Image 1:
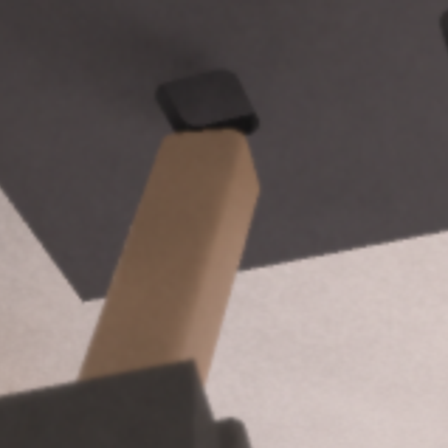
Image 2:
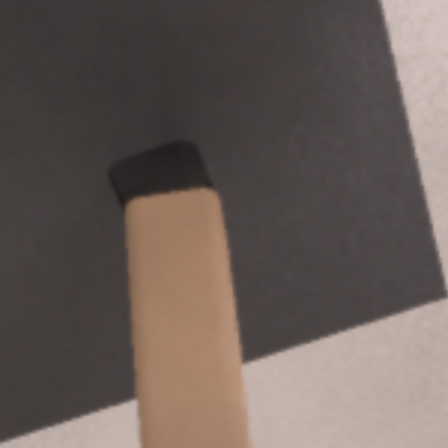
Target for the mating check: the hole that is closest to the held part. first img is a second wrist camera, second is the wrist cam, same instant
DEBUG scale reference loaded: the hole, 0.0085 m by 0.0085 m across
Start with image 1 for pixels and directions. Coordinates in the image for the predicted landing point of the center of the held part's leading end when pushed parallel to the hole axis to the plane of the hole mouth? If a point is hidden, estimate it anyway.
[219, 111]

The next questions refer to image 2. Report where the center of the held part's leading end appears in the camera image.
[176, 223]

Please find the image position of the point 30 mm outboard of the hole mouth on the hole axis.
[215, 424]

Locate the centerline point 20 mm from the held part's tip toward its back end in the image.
[193, 402]

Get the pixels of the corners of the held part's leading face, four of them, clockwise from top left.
[129, 199], [210, 187], [221, 245], [143, 257]

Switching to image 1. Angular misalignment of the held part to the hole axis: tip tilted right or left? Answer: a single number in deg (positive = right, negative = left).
+6

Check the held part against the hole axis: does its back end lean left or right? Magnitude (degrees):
left, 6°

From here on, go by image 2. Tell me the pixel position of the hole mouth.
[162, 186]

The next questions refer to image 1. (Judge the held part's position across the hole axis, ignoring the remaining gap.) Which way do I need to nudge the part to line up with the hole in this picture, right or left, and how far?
Left, 1.2 mm

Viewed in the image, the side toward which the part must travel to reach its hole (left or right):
Left

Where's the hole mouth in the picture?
[207, 109]

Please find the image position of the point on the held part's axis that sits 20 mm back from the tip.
[162, 320]

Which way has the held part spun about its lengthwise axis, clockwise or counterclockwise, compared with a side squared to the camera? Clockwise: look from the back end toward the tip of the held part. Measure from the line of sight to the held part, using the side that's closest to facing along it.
counterclockwise

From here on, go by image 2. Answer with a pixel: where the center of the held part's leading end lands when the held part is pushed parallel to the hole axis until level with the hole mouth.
[165, 175]

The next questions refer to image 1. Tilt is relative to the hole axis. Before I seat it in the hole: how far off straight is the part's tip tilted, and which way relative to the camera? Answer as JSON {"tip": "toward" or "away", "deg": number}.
{"tip": "away", "deg": 3}

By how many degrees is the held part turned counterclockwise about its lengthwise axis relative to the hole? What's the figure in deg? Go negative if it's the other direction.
-8

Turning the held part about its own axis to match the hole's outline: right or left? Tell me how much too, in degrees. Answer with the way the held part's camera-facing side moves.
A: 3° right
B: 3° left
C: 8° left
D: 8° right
C

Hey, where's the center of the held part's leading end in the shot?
[211, 163]

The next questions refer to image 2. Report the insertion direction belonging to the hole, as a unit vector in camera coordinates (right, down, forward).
[-0.19, -0.71, 0.67]

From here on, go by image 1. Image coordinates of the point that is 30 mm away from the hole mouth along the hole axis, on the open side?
[166, 360]
